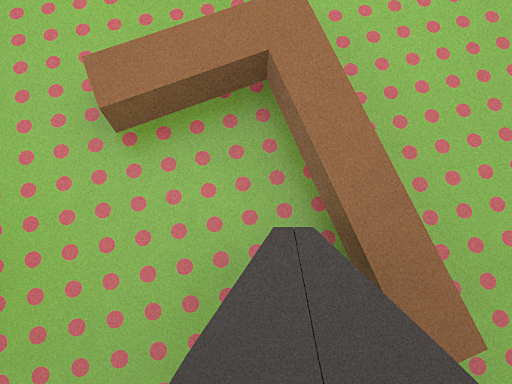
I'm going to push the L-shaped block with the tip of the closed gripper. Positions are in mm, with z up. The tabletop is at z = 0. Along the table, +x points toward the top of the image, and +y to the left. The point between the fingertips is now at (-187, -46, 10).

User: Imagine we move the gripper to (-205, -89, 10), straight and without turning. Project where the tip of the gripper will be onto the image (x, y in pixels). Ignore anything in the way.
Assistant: (478, 332)

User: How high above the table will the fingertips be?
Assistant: 10 mm

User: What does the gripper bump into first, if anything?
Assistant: The L-shaped block

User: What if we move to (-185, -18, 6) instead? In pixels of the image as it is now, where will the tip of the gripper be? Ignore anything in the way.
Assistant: (176, 250)

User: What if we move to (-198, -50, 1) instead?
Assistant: (304, 304)

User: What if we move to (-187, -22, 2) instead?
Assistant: (193, 259)
